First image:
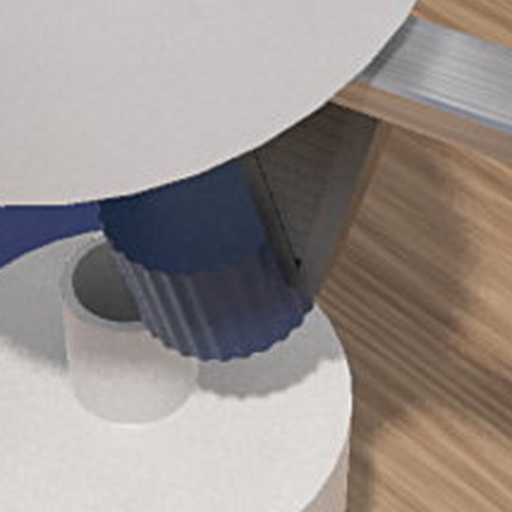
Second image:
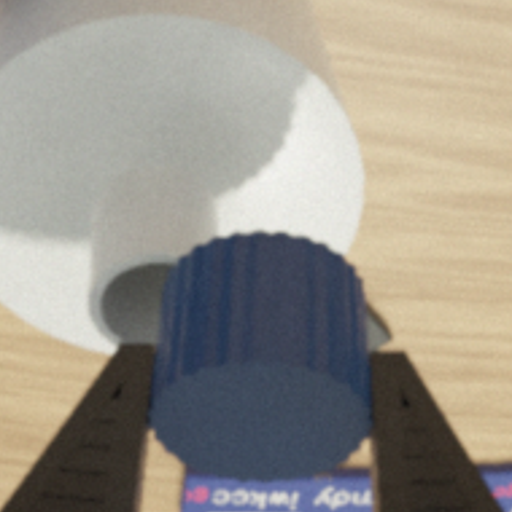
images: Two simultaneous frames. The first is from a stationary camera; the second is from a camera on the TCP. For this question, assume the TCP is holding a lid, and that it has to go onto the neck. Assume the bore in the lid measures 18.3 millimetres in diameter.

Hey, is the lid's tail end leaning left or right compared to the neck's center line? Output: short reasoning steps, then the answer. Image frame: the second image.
Leading end at (264, 297)
10 mm back along its center line: (262, 363)
If it were straight, that would be at (272, 352)
The difference has a component of 11.0 px left
At about 9.01 px/mm, that's 11.0 / 9.01 = 1.2 mm
Its tail end leans asin(1.2 / 10) = 7° that way, so its leading end points right
Answer: Left
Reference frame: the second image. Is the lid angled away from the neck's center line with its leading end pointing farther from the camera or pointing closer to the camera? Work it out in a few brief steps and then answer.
Leading end at (264, 297)
10 mm back along its center line: (262, 363)
If it were straight, that would be at (272, 352)
The difference has a component of 11.6 px farther from the camera
At about 6.47 px/mm, that's 11.6 / 6.47 = 1.8 mm
Its tail end leans asin(1.8 / 10) = 10° that way, so its leading end points closer to the camera
Answer: Closer
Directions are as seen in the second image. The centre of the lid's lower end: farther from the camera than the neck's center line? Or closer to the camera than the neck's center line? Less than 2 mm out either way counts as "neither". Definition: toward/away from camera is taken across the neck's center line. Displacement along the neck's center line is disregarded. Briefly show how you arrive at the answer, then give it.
The second image: leading end at (264, 297), neck at (157, 307)
The first image: leading end at (228, 280), neck at (127, 279)
Let g be the gap along the axis, d the offset away from the second image's camera, and s the offset to the right in the second image
s ≈ 12.9 mm
In the second image it looks -0.8 mm out along the axis: 0.63 g + 0.77 d - 0.05 s = -0.8
In the first image it looks -0.9 mm out along the axis: 0.64 g - 0.63 d - 0.44 s = -0.9
Solving: g = 4.0 mm, d = -3.5 mm
Answer: Closer
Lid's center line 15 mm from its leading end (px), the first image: (202, 210)
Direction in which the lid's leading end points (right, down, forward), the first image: [0.24, 0.60, 0.76]
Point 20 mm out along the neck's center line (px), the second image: (160, 419)
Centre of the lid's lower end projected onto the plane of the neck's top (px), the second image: (261, 277)
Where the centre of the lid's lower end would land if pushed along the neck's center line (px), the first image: (228, 300)
